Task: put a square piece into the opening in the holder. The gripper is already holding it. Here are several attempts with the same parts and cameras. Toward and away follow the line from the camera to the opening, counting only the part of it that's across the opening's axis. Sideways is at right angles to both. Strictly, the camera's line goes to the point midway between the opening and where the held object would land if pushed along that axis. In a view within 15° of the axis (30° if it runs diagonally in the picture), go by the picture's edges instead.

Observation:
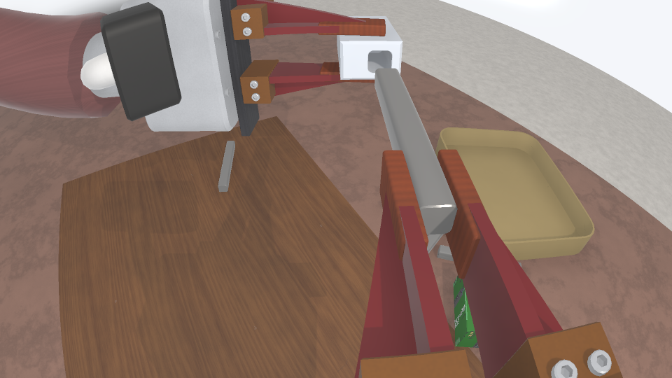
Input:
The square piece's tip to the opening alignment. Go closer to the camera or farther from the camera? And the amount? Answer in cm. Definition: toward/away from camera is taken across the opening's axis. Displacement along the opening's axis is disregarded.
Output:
0.00 cm
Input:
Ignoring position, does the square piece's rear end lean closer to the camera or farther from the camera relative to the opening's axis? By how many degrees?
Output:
0.0°
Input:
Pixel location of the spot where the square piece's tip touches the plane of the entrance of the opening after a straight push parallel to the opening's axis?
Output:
(379, 62)

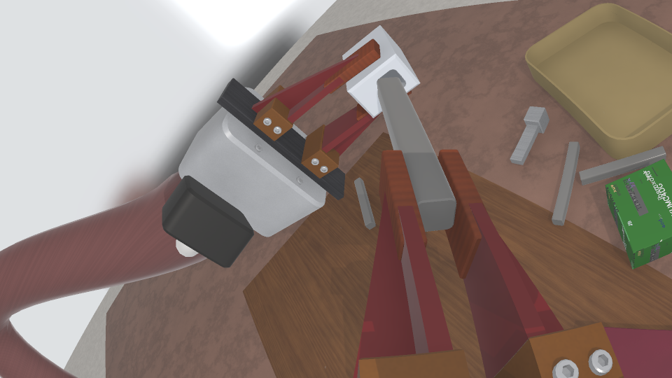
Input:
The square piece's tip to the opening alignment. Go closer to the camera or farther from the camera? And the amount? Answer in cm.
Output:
Farther, 0.51 cm
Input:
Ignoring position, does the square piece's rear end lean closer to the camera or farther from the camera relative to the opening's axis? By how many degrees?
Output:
Closer, 4.1°
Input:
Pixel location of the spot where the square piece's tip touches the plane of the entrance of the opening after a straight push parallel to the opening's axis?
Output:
(384, 76)

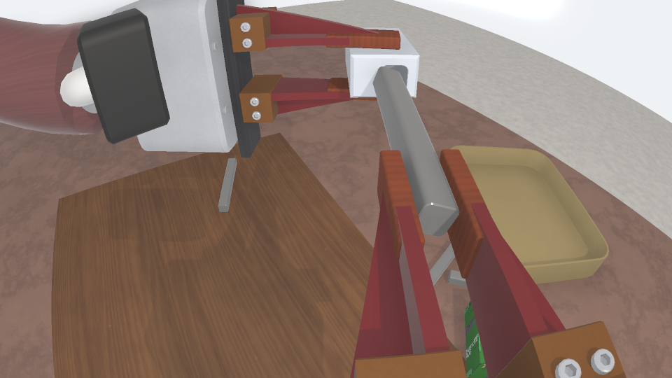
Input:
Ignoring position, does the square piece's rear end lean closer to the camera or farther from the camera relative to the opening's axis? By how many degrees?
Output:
Farther, 2.4°
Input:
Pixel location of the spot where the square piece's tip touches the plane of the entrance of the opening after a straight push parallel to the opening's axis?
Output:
(386, 78)

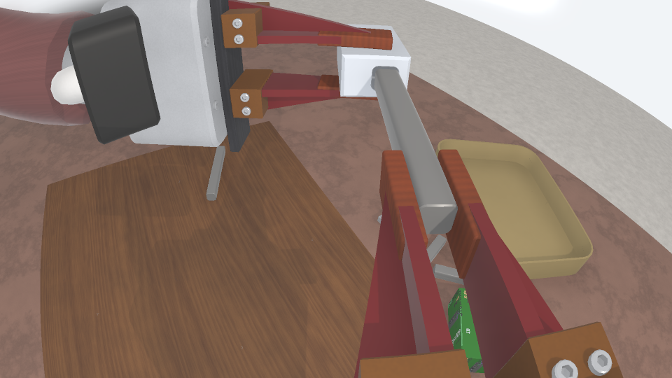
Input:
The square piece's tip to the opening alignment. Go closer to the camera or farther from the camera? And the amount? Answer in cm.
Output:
Closer, 0.02 cm
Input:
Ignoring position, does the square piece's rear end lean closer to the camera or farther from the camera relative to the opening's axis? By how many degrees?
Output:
Closer, 0.4°
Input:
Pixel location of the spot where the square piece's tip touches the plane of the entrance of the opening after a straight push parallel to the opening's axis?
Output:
(385, 78)

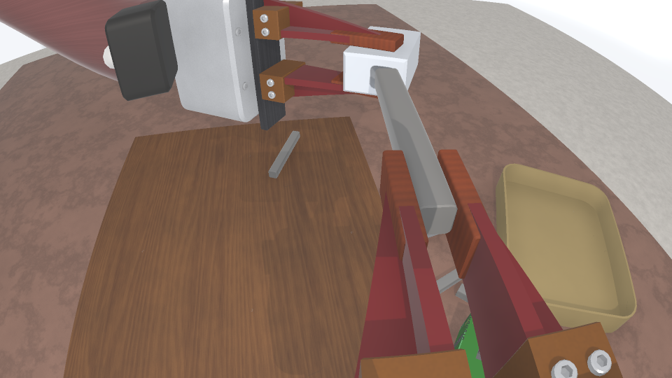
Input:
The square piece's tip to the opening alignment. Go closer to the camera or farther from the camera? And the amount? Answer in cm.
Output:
Farther, 0.49 cm
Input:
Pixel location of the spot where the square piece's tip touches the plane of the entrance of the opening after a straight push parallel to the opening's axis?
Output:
(389, 72)
